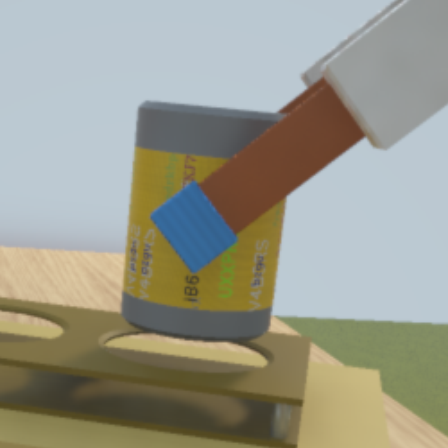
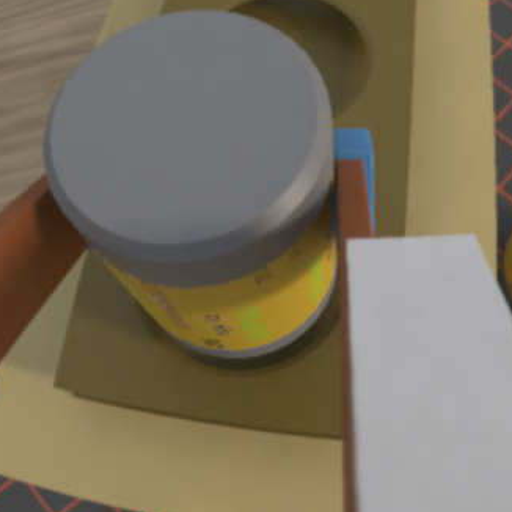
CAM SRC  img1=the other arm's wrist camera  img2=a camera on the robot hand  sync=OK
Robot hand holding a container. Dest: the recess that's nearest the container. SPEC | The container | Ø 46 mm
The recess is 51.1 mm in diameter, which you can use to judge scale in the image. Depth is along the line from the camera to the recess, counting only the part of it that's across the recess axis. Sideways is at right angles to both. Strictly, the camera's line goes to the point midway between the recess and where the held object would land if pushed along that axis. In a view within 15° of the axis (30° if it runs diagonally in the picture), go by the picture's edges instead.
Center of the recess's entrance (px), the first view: x=186, y=347
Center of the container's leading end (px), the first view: x=194, y=325
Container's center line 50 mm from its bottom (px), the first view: x=212, y=159
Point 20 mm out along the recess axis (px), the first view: x=193, y=284
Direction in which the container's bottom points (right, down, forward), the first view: [-0.09, 0.95, 0.29]
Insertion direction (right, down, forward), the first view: [-0.09, 0.95, 0.29]
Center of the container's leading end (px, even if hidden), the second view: x=237, y=264
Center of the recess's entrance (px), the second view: x=240, y=268
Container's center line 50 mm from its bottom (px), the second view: x=197, y=162
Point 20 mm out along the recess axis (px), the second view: x=227, y=236
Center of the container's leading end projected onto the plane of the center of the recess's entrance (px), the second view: x=242, y=274
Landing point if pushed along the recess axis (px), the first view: x=192, y=348
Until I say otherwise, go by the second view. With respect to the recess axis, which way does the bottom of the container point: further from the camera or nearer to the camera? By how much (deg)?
0°
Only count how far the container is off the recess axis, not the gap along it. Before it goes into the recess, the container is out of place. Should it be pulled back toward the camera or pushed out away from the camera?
Pushed out
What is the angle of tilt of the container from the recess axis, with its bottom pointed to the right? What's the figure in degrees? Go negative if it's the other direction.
0
